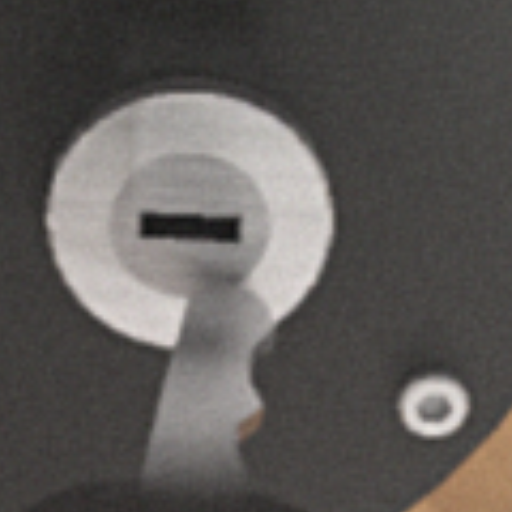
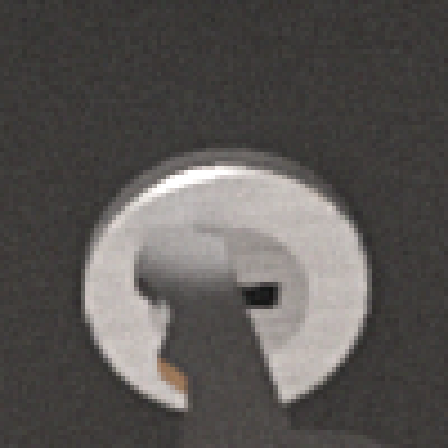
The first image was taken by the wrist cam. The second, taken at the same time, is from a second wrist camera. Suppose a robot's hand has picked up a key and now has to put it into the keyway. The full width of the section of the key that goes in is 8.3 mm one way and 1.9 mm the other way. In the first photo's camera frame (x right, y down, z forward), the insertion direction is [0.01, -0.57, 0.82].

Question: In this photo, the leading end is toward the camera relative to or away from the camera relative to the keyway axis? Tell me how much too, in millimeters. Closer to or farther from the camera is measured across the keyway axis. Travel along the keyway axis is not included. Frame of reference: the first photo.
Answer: Away, 7 mm

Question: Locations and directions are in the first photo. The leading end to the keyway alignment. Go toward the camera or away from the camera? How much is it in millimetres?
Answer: Toward, 7 mm

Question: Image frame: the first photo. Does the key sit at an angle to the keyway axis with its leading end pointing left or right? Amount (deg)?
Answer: Right, 6.9 degrees

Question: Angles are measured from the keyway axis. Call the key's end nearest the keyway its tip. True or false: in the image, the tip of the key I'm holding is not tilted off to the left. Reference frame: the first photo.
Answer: True

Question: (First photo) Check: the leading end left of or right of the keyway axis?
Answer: Right

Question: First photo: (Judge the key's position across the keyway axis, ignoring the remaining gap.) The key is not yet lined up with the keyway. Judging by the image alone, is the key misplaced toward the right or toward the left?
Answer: Toward the right
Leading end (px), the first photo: (236, 297)
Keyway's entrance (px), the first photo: (190, 227)
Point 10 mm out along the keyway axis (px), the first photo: (190, 278)
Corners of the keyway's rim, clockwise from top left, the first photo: (139, 211), (242, 216), (240, 243), (138, 237)
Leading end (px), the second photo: (169, 239)
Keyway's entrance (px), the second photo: (228, 298)
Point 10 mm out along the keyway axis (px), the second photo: (234, 359)
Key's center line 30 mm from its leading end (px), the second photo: (230, 431)
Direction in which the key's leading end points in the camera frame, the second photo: [-0.19, -0.56, 0.81]
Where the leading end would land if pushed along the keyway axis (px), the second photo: (169, 237)
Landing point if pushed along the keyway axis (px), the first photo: (236, 296)
